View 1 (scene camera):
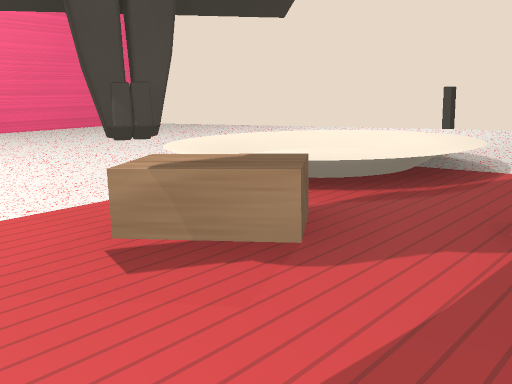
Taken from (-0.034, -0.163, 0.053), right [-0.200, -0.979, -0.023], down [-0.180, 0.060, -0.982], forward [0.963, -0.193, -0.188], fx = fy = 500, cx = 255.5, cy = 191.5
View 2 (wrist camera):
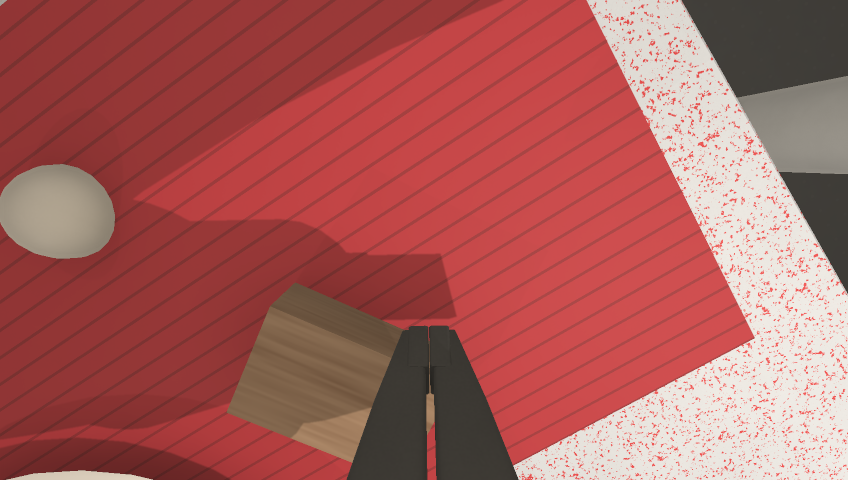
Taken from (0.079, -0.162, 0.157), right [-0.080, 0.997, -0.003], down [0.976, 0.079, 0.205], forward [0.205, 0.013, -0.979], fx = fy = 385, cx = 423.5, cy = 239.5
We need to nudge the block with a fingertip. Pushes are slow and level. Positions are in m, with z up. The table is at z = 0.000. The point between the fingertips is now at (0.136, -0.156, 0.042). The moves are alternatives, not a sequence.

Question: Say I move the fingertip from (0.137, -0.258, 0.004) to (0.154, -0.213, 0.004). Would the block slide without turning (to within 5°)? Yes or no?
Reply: Yes

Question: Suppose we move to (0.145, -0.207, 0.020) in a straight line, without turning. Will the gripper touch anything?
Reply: Yes

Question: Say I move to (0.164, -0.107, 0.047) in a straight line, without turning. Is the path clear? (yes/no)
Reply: yes
